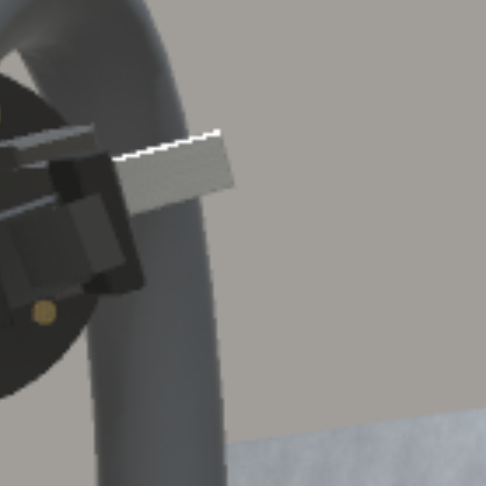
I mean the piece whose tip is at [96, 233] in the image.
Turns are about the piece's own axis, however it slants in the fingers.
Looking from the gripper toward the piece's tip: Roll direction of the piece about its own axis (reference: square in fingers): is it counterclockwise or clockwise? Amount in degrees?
clockwise, 4 deg

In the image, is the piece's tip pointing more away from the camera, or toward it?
toward
